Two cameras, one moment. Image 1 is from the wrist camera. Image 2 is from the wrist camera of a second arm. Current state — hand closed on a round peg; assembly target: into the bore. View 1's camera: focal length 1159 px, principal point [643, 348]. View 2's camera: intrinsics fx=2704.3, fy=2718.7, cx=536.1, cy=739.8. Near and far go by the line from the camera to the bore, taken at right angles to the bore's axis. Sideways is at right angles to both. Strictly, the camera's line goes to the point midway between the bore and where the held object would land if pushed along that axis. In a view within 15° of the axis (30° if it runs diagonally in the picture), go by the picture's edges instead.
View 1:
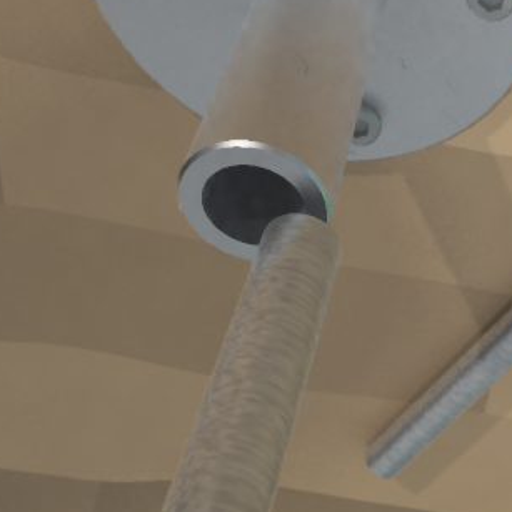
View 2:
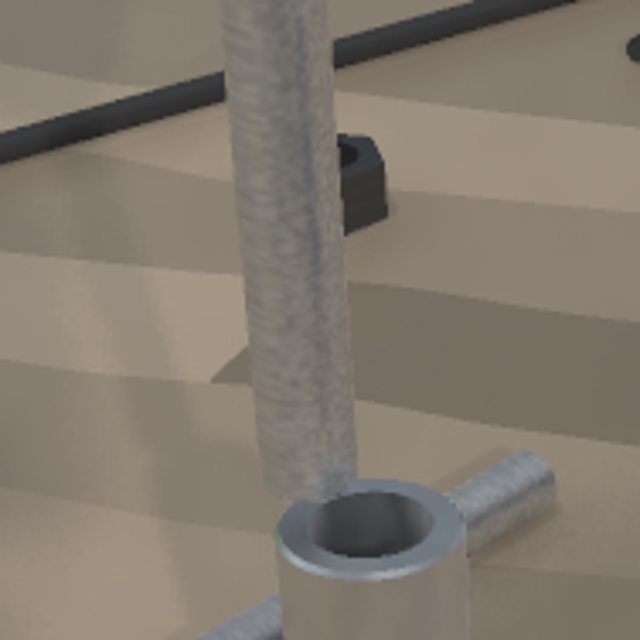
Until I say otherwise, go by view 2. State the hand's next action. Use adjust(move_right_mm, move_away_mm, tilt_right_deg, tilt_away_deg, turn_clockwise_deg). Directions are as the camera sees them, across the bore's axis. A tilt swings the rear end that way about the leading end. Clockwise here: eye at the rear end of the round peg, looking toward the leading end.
adjust(4.2, -3.1, 0, 3, 0)
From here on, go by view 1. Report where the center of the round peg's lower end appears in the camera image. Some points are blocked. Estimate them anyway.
[303, 241]
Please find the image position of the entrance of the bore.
[254, 206]
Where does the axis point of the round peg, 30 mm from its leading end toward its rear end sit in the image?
[229, 474]
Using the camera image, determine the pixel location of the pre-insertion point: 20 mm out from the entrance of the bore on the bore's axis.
[204, 352]
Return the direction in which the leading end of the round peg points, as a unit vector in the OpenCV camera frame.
[-0.03, -0.66, 0.75]
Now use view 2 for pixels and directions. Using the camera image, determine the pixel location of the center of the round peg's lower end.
[310, 481]
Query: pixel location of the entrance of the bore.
[369, 524]
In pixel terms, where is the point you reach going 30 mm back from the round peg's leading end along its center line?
[281, 107]
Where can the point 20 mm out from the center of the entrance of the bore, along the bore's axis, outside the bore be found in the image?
[354, 278]
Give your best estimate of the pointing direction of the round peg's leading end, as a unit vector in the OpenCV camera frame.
[0.01, 0.79, 0.62]
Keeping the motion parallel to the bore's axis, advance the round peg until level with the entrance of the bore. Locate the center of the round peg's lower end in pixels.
[312, 506]
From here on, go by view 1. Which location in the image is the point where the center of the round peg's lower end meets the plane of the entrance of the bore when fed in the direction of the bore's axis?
[307, 227]
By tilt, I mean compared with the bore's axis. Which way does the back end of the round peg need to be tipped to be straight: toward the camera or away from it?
The back end needs to be tipped away from the camera.
